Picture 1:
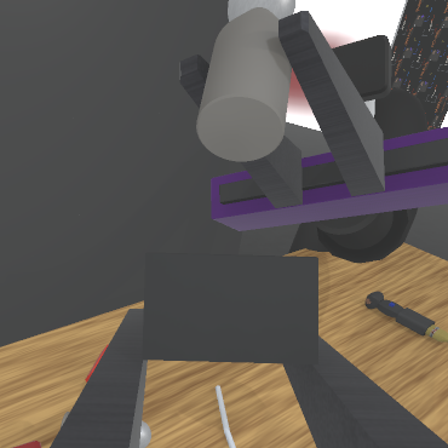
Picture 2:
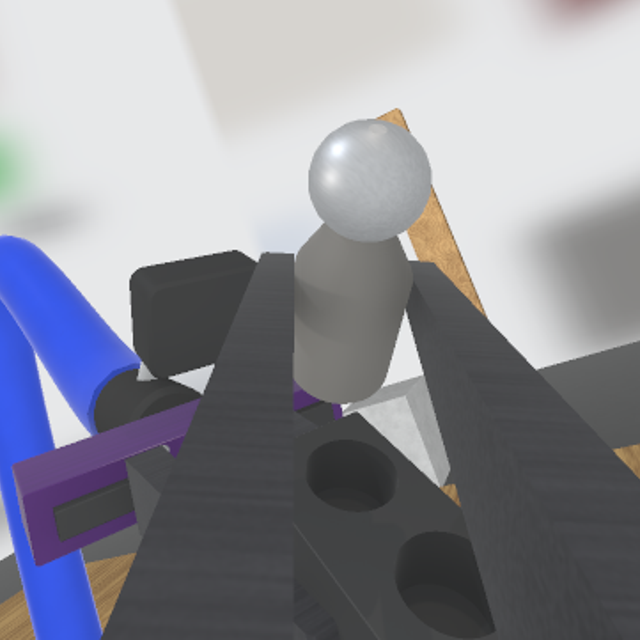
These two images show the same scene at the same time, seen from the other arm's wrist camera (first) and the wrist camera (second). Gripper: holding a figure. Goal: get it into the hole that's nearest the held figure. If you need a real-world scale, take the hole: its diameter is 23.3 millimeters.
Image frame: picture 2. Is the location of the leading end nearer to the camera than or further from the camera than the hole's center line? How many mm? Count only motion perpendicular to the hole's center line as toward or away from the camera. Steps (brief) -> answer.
Picture 2: leading end at [337, 359], hole at [351, 473]
Picture 1: leading end at [239, 132], hole at [211, 266]
Let g be the gap along the axis, d the offset away from picture 2's camera, and s the offset to the right in picture 2
s ≈ -5.6 mm
In picture 2 it looks 22.7 mm out along the axis: 0.71 g + 0.7 d + 0.02 s = 22.7
In picture 1 it looks 34.6 mm out along the axis: 0.99 g + 0.12 d - 0.08 s = 34.6
Solving: g = 34.8 mm, d = -2.7 mm
=> Nearer, 2.7 mm
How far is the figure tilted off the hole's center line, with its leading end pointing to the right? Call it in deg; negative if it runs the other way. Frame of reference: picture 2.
-4
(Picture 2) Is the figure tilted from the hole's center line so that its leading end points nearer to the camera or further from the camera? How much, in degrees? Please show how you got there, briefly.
If it were straight, the figure would be seen about 55° from end-on
It's seen about 36° from end-on
Its rear end leans 55 - 36 = 19° nearer to the camera, so its leading end points further from the camera
=> Further, 19°
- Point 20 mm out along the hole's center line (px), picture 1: [213, 189]
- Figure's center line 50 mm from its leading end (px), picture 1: [261, 7]
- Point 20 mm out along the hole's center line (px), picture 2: [357, 408]
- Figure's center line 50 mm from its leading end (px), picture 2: [368, 183]
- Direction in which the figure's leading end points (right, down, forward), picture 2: [-0.05, 0.75, 0.66]
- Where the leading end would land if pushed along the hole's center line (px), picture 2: [327, 479]
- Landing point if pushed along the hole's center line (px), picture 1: [237, 266]
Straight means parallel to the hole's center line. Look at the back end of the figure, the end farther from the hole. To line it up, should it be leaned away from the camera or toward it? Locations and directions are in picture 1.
Toward it
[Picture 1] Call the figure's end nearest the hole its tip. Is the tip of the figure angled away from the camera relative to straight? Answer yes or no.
no
